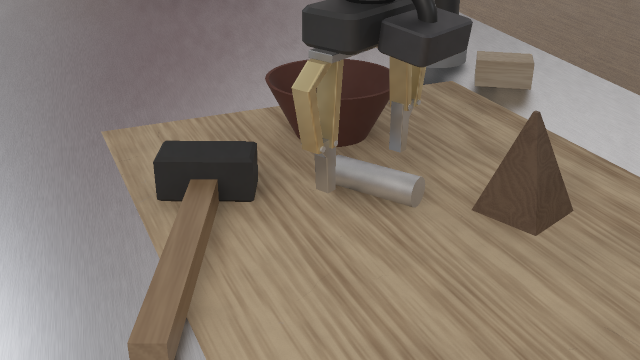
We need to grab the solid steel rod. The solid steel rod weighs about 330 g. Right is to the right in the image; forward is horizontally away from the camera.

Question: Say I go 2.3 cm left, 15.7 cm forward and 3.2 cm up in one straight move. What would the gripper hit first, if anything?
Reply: The bowl
